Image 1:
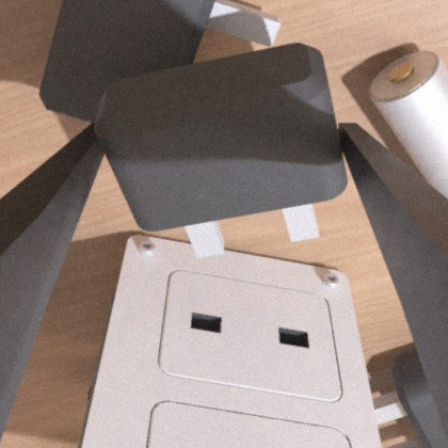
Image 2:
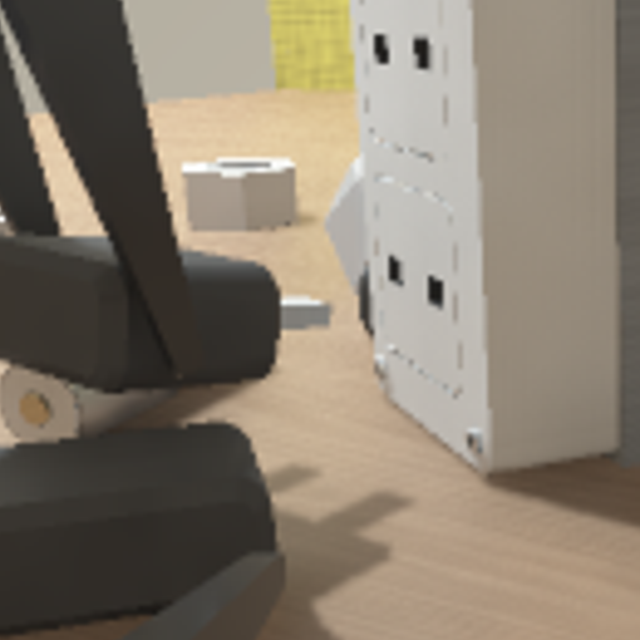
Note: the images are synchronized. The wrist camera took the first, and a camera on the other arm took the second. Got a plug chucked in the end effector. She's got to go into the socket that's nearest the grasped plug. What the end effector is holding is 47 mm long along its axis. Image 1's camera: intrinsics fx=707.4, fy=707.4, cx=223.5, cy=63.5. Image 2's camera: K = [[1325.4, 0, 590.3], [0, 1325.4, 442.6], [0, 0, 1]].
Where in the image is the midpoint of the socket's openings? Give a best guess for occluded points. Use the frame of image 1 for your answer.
[250, 330]

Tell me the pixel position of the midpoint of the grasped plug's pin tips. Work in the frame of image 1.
[257, 242]

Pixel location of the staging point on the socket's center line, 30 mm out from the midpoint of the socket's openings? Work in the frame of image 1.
[279, 234]

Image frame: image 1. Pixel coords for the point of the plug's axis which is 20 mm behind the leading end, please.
[237, 180]

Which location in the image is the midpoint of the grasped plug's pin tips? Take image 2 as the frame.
[278, 303]

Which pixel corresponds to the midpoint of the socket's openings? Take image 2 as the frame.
[414, 281]

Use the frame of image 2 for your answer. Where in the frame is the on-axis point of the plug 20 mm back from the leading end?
[179, 306]

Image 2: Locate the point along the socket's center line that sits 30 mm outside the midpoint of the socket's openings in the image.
[251, 299]

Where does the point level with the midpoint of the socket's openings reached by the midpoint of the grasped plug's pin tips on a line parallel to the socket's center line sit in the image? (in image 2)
[422, 286]

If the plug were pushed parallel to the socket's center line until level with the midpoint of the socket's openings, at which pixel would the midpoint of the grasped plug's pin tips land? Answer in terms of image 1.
[233, 326]

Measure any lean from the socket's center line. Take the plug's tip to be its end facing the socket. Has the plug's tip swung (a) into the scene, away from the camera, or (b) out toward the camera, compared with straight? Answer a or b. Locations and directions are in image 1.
a

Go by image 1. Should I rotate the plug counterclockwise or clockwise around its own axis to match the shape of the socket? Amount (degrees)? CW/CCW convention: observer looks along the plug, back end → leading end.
1.5° clockwise

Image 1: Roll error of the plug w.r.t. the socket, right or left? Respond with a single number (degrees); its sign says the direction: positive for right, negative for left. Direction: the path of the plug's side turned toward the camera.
1.5

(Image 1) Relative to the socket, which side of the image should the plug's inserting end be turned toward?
Left

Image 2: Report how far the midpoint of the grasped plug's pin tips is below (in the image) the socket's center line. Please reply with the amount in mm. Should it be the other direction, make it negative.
1.2

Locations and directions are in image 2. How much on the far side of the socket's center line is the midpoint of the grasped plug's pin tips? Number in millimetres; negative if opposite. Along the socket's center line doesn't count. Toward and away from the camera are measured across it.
-4.0

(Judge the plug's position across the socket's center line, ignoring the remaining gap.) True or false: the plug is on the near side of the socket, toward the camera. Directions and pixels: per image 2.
True
